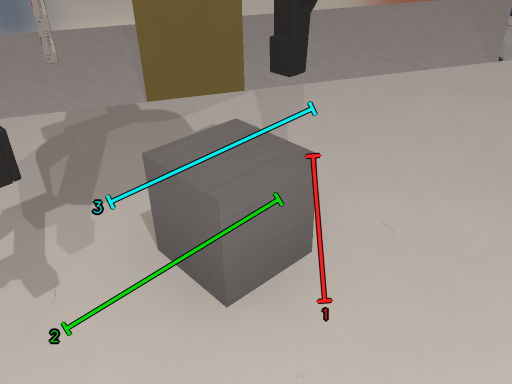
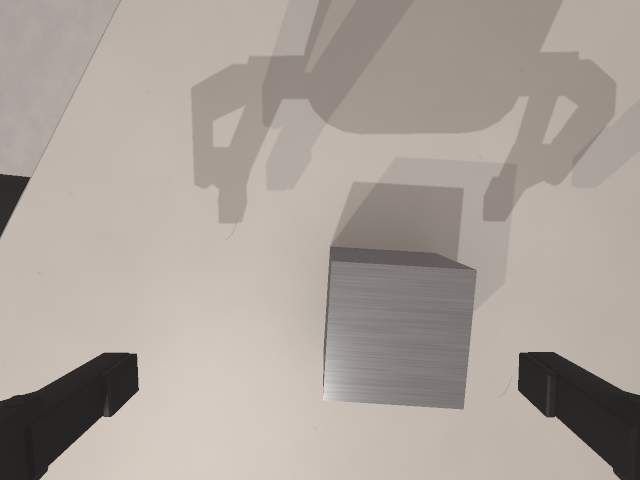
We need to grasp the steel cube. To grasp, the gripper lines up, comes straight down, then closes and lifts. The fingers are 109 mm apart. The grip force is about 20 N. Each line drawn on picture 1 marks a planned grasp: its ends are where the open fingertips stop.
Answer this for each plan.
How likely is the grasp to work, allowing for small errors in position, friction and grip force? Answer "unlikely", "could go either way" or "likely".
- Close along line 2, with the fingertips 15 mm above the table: likely
